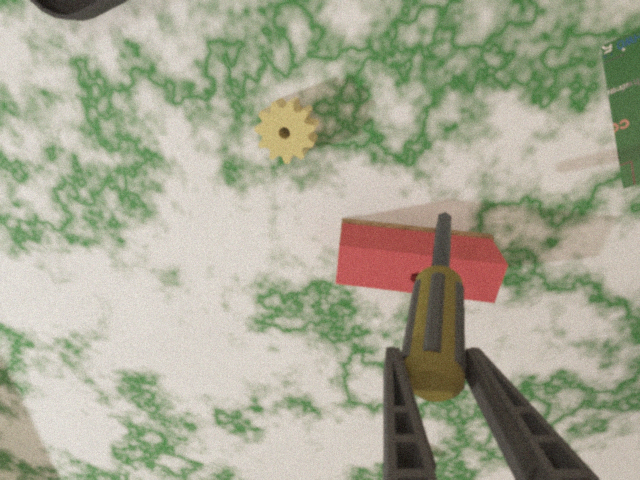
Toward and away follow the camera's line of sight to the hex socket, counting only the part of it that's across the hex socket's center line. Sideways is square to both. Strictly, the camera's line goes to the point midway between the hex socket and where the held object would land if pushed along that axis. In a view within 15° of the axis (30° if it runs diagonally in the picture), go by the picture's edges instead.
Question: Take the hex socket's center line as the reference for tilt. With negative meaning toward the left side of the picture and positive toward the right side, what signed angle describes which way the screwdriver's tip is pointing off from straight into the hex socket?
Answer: +11°
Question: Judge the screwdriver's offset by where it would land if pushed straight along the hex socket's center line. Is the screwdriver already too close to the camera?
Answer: Yes
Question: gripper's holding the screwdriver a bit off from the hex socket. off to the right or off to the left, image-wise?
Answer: to the right
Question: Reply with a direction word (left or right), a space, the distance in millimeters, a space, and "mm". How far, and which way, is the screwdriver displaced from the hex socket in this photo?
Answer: right 25 mm
